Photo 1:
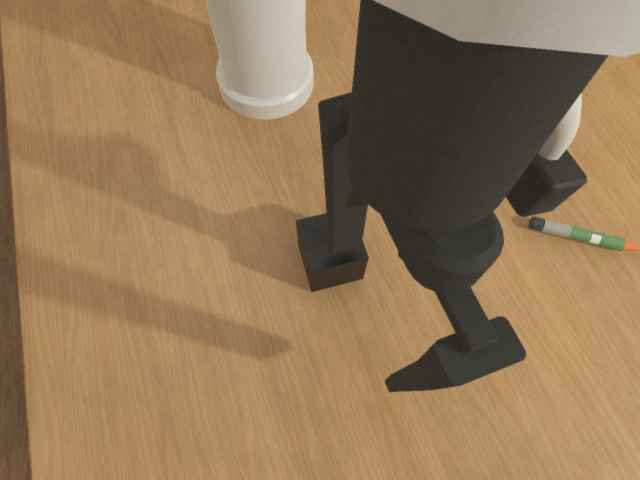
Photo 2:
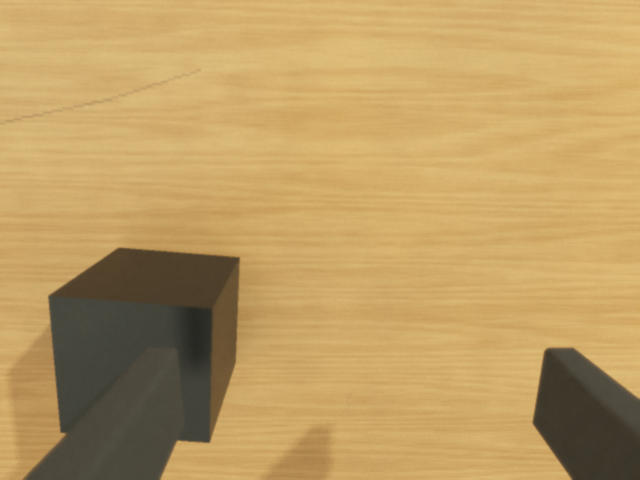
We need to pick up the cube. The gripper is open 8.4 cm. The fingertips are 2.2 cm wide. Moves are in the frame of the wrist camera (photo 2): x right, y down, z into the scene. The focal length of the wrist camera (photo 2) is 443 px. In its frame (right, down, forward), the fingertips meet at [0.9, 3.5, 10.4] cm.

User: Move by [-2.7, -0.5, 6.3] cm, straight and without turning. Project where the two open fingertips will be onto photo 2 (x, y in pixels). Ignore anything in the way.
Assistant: [162, 319] and [384, 319]

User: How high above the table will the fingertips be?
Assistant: -0.9 cm

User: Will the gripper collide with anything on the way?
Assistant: Yes.
